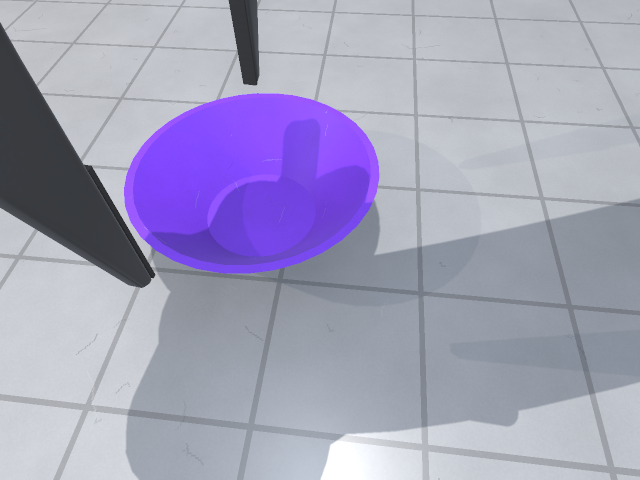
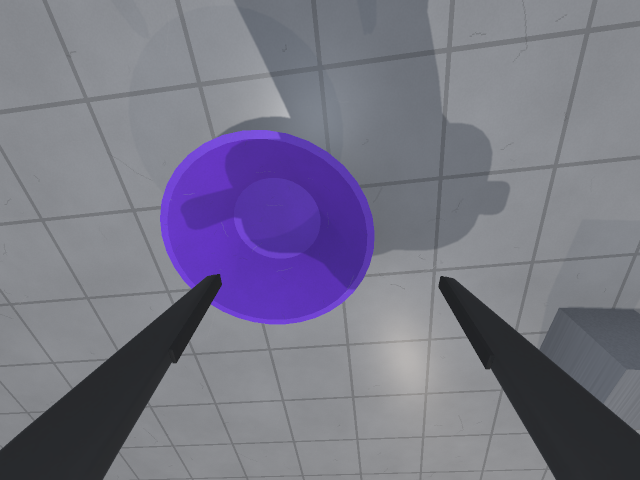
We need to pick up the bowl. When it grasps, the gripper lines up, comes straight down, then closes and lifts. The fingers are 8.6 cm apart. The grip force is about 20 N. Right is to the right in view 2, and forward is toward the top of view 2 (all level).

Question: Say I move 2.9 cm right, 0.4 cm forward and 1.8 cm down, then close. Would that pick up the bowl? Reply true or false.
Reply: false
